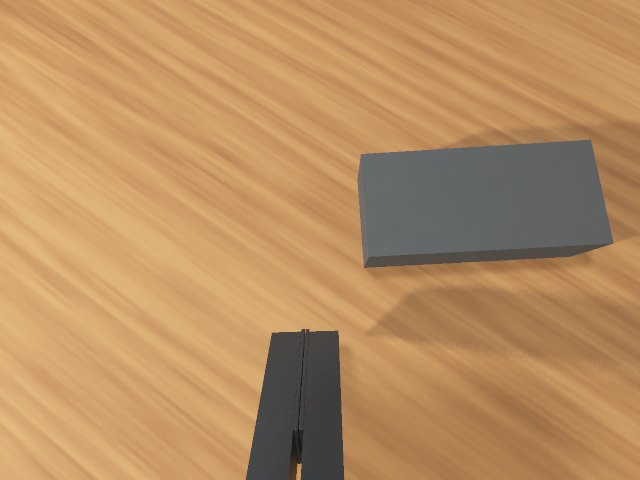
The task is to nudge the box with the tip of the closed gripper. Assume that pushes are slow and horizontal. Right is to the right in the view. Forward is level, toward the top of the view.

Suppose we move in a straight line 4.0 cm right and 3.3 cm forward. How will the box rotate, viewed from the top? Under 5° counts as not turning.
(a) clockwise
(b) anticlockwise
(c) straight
a

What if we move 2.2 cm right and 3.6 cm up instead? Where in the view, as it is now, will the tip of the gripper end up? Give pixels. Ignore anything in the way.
[393, 352]
